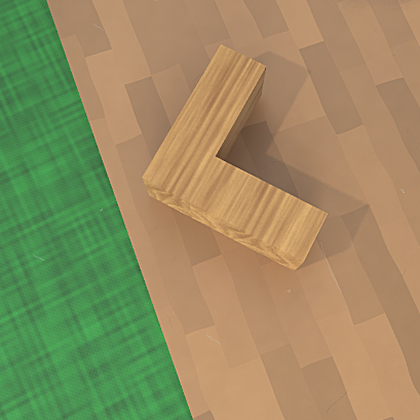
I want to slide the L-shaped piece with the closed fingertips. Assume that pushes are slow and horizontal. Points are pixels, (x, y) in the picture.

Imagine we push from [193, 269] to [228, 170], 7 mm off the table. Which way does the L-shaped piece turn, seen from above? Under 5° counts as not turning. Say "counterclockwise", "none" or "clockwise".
none
